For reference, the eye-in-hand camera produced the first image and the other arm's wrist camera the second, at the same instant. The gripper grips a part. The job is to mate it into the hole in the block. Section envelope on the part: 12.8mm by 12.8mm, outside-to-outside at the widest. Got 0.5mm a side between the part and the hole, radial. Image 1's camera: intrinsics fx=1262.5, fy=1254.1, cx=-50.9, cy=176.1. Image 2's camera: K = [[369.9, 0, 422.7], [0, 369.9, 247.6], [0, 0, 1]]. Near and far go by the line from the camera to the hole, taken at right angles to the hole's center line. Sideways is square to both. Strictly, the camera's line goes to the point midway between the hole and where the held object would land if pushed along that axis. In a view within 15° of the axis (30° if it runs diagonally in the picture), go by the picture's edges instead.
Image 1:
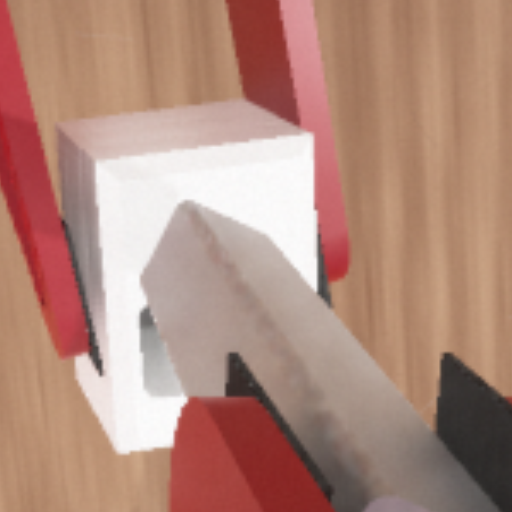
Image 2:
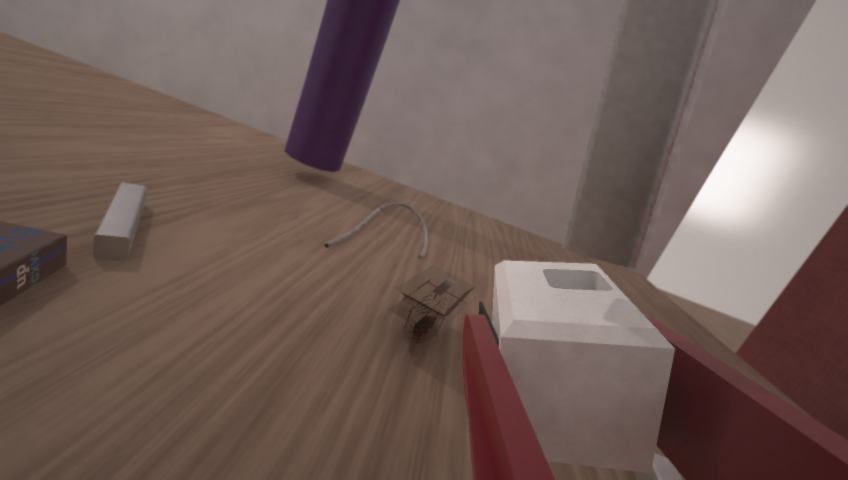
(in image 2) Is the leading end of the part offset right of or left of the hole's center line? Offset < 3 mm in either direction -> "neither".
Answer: Right
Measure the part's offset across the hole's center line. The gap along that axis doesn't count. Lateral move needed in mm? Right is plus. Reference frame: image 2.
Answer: -5.0 mm
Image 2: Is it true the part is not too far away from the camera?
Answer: Yes
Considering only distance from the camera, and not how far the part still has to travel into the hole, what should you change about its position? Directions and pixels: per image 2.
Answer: Move it farther from the camera
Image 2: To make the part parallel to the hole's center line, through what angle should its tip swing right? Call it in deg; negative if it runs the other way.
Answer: 8
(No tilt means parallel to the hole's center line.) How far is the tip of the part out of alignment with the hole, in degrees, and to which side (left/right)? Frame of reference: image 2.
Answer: 8 degrees, left
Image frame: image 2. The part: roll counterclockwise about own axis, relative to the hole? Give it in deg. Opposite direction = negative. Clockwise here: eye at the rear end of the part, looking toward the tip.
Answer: -30
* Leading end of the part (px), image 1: (205, 262)
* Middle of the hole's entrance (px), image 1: (191, 346)
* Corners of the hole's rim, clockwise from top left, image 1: (137, 304), (239, 290), (244, 386), (144, 401)
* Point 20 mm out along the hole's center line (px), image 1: (242, 407)
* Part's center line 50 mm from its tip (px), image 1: (312, 438)
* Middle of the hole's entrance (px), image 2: (575, 278)
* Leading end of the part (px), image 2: (604, 252)
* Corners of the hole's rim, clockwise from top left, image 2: (541, 268), (597, 270), (615, 291), (550, 288)
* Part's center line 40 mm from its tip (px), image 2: (670, 17)
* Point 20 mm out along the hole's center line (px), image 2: (584, 196)
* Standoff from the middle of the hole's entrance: 11.2 mm
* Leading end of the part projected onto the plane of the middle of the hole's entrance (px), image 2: (597, 305)
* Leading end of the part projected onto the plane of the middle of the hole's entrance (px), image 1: (178, 237)
